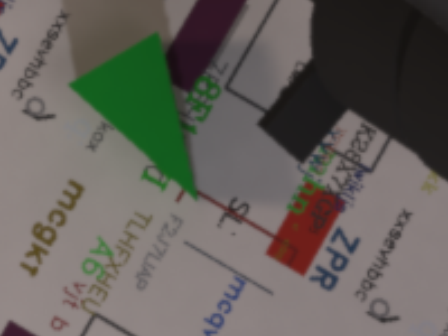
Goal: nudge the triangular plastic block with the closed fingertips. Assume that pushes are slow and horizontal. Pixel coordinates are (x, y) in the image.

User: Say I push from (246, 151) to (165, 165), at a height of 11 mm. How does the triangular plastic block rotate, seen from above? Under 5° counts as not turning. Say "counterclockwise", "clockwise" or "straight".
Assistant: clockwise
